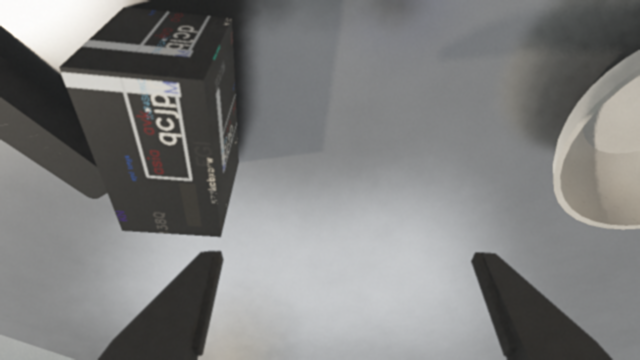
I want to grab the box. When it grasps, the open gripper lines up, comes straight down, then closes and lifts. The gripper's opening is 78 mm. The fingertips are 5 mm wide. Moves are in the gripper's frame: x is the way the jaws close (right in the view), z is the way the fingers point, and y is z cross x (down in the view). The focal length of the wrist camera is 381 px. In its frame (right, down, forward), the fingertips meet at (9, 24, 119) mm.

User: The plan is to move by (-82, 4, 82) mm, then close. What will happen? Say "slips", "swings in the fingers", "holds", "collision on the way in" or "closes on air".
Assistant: holds

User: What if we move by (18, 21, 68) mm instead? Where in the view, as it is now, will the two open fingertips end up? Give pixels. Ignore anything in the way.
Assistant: (294, 165) and (456, 166)

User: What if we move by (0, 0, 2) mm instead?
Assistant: (224, 249) and (470, 251)

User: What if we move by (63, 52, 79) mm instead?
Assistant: (378, 194) and (516, 195)
